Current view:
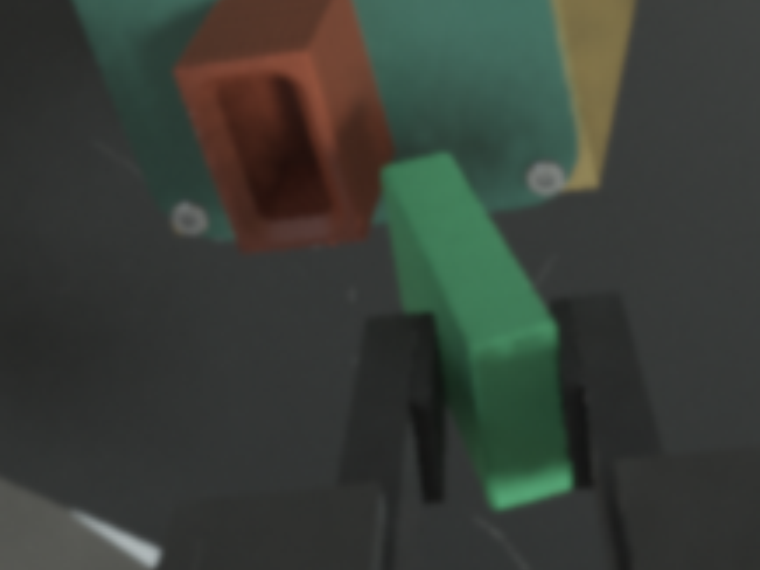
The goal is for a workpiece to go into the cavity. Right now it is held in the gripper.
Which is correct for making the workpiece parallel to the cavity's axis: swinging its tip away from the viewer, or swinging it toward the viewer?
Toward
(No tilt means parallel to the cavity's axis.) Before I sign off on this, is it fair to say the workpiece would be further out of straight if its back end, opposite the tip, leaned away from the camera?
No
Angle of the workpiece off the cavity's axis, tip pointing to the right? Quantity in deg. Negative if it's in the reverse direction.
-19
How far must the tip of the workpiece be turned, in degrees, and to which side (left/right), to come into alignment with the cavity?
19 degrees, right
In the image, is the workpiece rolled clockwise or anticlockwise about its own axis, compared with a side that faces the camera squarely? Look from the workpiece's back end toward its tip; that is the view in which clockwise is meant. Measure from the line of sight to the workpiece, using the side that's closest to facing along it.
Clockwise
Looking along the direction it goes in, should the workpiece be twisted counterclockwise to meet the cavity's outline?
Yes.
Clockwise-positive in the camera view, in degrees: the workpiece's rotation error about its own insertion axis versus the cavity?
6°
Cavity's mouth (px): [271, 159]
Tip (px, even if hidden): [425, 230]
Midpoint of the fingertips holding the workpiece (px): [497, 350]
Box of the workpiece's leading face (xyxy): [384, 155, 464, 302]
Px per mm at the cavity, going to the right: 8.0
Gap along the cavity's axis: 12 mm
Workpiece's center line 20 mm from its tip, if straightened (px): [395, 343]
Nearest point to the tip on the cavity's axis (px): [245, 216]
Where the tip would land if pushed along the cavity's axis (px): [440, 171]
